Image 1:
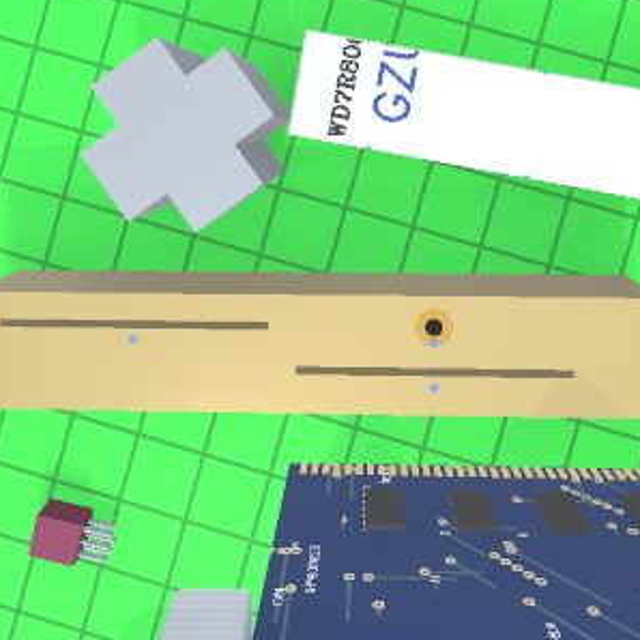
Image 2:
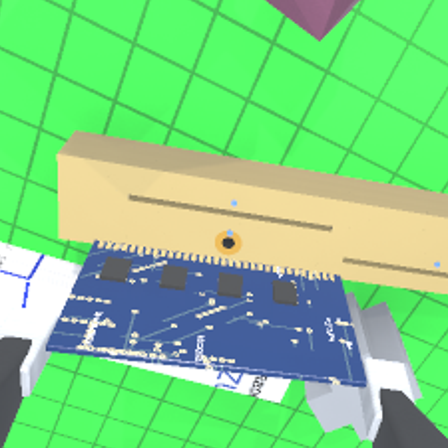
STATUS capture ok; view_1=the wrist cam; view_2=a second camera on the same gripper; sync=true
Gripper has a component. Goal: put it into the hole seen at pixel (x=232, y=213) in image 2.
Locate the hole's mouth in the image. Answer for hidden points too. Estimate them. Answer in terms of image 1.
(434, 372)
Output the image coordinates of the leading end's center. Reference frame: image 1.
(472, 469)
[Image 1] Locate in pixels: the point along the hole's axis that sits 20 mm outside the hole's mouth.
(444, 407)
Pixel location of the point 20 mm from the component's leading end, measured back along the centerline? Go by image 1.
(495, 538)
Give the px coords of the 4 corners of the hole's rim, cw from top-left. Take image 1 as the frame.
(299, 366), (571, 370), (571, 378), (299, 374)
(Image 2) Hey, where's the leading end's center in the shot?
(221, 260)
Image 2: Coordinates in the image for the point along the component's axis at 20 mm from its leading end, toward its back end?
(218, 298)
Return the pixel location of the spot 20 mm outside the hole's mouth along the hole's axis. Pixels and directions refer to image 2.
(231, 240)
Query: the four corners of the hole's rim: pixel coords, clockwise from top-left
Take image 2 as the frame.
(131, 194), (330, 226), (328, 231), (130, 200)
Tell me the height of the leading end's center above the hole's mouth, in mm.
39.3
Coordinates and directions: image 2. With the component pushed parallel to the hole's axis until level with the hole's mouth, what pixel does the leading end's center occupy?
(225, 204)
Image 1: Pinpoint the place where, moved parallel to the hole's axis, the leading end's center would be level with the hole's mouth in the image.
(445, 384)
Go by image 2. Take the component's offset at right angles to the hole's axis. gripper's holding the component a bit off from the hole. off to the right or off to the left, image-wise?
to the left
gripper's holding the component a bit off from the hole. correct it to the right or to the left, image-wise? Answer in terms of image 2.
to the right
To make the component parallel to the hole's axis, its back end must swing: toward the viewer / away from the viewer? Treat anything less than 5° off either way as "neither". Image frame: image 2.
neither
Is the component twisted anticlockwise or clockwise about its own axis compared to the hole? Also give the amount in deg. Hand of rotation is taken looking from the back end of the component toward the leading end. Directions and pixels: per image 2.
0°
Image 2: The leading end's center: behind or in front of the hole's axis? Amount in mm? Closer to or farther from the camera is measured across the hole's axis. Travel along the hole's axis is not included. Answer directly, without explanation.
3.2 mm in front
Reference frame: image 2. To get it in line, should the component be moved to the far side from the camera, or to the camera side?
To the far side from the camera, 3.2 mm.
